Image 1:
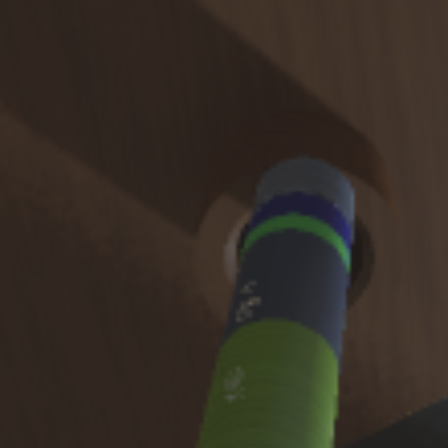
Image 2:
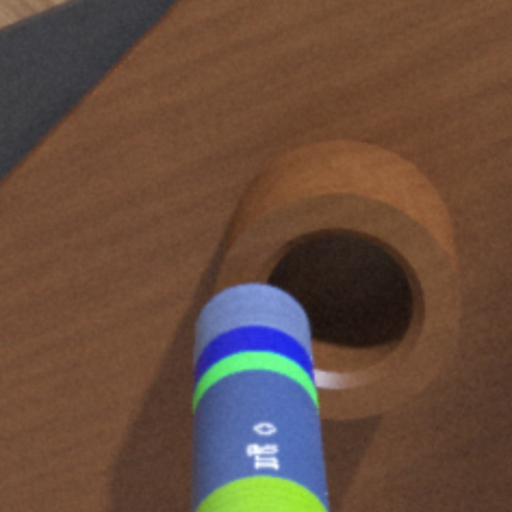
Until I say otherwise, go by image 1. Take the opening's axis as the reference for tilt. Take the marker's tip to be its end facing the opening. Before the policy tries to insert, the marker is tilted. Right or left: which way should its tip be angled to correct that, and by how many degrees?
Left, 6 degrees

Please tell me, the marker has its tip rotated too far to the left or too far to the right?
Too far to the right.

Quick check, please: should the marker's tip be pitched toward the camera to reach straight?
No

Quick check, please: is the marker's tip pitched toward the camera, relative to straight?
Yes

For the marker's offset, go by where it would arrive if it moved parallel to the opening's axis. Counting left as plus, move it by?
1.6 mm

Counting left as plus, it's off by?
-1.6 mm

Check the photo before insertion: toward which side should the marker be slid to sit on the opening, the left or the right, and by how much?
The left, 1.6 mm

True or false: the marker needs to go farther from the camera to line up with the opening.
True

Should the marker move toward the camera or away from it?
away

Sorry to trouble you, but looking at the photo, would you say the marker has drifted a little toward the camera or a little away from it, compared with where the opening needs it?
toward
